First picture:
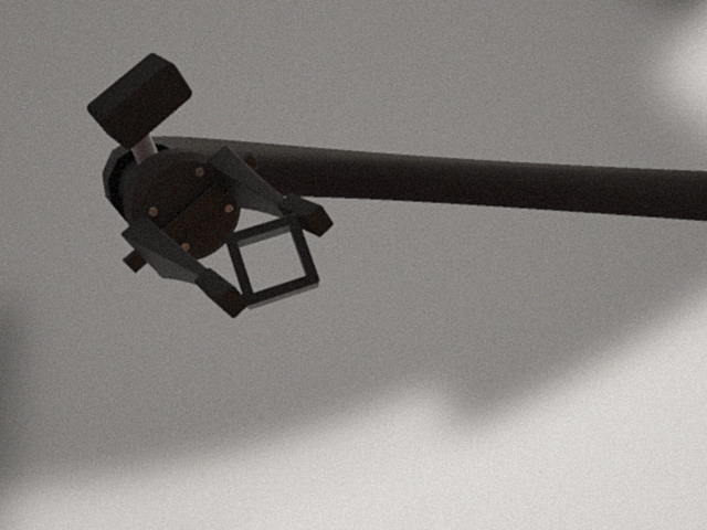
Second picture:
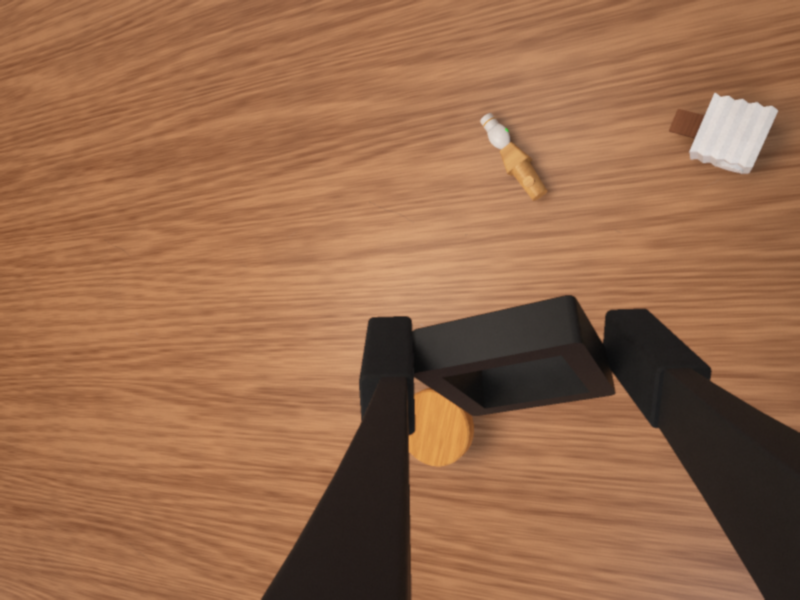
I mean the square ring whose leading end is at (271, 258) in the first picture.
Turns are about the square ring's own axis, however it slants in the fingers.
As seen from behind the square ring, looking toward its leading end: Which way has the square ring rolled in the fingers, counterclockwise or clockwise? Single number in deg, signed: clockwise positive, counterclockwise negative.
-26
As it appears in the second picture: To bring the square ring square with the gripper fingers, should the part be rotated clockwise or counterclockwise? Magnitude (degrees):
26° clockwise
